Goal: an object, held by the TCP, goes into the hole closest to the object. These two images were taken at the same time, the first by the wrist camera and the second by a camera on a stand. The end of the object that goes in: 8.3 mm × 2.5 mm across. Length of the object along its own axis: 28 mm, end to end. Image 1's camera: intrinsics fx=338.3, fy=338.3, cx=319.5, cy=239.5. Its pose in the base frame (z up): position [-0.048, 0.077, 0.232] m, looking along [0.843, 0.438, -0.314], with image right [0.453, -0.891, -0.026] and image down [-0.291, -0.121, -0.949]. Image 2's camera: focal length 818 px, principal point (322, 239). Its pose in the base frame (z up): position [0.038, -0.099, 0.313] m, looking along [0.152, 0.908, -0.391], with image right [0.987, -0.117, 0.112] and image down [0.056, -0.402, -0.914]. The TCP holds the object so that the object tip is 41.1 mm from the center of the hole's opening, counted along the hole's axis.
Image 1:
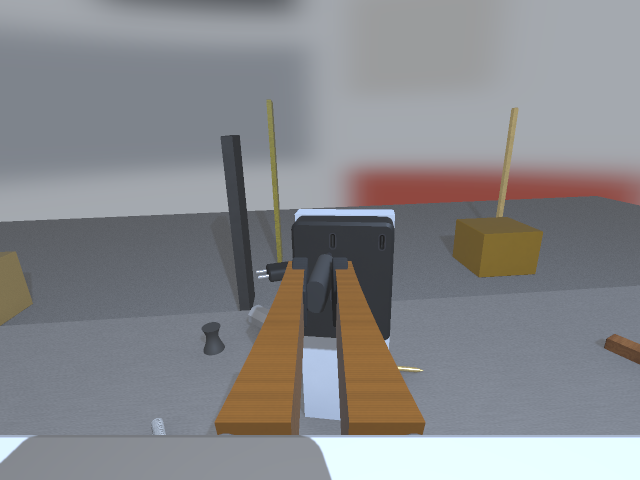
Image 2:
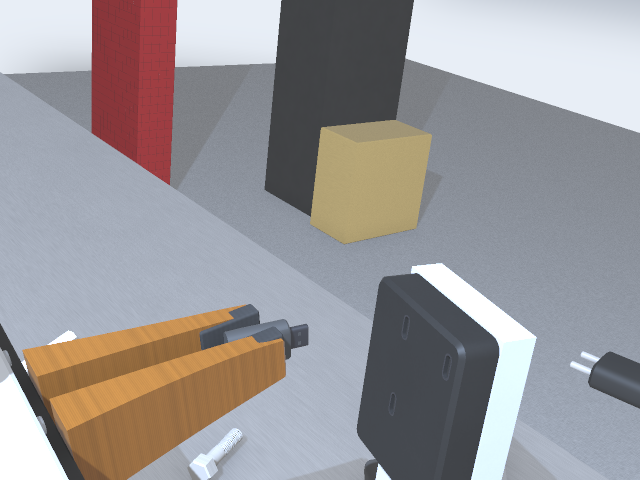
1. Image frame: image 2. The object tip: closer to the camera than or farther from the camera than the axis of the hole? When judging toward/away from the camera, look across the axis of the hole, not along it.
Closer

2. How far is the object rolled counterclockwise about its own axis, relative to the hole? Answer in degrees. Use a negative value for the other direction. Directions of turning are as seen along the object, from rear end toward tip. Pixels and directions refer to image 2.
-2.3

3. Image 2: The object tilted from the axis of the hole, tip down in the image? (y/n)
No

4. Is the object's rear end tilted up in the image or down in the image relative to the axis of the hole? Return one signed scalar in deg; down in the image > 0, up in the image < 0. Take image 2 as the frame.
4.4

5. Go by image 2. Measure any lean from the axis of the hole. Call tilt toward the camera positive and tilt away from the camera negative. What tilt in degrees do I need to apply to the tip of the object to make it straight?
-7.4°

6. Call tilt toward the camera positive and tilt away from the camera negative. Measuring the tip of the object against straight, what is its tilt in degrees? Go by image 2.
+7.4°
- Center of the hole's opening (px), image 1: (332, 241)
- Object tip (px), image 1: (329, 260)
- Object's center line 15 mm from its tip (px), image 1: (322, 278)
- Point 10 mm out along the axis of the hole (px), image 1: (330, 247)
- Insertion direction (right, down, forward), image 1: [0.15, -0.31, 0.94]
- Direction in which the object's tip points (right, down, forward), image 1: [0.21, -0.44, 0.88]
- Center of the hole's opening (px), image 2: (405, 327)
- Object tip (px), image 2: (307, 334)
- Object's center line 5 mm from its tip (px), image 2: (293, 337)
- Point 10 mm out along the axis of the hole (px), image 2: (381, 330)
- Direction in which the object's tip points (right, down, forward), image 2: [0.93, -0.17, 0.32]
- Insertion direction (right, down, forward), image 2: [0.90, -0.07, 0.43]
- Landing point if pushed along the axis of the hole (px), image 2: (412, 319)
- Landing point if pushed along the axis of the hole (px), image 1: (338, 232)
